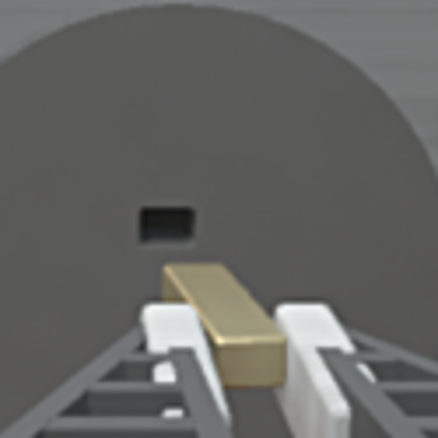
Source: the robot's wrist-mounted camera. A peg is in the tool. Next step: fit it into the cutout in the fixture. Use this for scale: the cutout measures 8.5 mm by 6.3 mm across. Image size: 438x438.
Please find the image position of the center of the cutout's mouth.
(167, 227)

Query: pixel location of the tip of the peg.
(192, 285)

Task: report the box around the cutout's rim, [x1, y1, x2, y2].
[138, 207, 195, 247]

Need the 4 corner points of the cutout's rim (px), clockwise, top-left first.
(139, 207), (195, 207), (194, 247), (138, 247)

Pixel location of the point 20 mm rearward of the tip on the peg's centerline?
(229, 334)

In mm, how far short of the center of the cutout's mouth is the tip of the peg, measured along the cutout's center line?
Can't tell exactly when looking along the axis: roughly 35 to 57 mm. A look from the side would help.

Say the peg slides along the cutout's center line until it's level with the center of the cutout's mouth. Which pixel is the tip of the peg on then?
(166, 207)

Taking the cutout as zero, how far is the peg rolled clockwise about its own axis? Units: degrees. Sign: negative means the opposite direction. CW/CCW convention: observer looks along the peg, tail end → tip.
0

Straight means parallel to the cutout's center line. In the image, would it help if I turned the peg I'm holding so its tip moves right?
Yes

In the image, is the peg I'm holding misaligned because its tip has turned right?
No

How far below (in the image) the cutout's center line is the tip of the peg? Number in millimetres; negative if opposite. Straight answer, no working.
-3

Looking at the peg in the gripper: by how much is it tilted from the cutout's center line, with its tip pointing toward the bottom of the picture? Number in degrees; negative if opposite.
0
